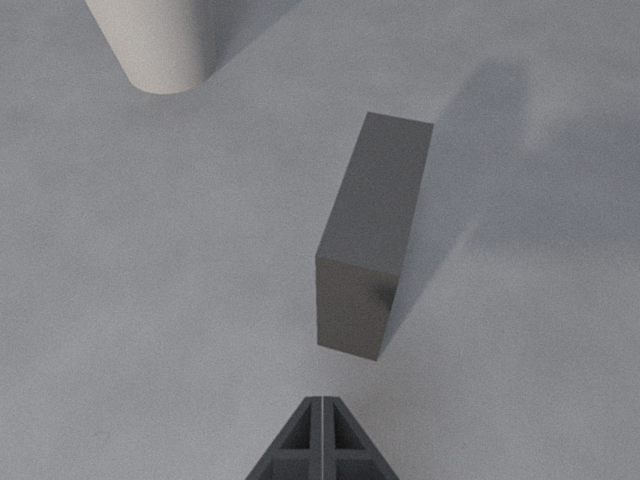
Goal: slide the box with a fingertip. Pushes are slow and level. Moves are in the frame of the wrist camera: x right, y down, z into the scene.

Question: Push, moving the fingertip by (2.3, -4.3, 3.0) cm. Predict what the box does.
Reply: It slides, and turns counterclockwise by about 10° (seen from above).

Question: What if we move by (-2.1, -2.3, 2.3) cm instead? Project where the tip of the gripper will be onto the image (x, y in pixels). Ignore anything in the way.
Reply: (250, 315)

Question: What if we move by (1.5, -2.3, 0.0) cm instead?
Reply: (386, 330)
